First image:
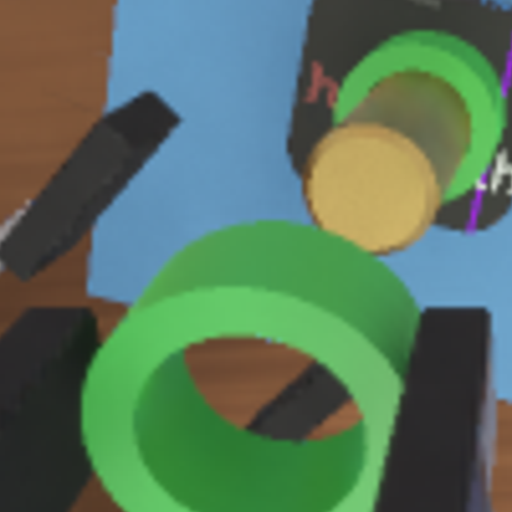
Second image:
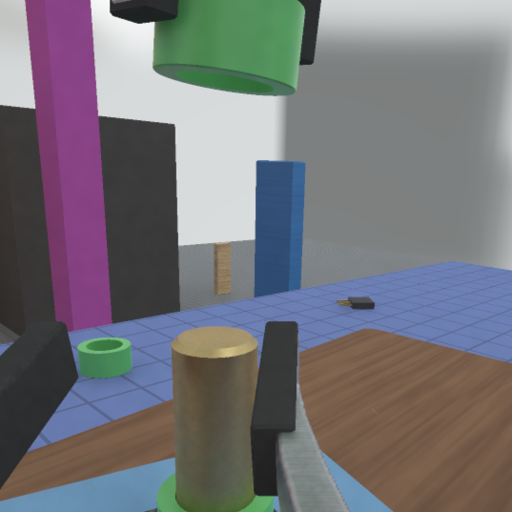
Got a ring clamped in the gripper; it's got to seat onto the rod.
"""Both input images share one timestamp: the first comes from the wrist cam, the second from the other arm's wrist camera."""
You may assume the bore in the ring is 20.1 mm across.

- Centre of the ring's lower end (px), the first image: (286, 355)
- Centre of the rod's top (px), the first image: (367, 194)
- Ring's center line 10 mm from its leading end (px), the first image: (263, 408)
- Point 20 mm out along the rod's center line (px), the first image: (335, 241)
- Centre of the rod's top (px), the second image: (215, 336)
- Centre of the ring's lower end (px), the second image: (225, 82)
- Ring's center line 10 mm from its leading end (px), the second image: (230, 28)
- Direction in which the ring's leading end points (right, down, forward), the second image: [-0.13, 0.95, 0.28]
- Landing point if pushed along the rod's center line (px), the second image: (226, 334)
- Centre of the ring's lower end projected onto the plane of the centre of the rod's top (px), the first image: (389, 195)

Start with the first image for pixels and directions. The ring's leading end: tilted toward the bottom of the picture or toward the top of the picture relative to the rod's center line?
Up

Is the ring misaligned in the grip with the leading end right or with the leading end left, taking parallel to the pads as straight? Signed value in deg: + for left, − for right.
+1
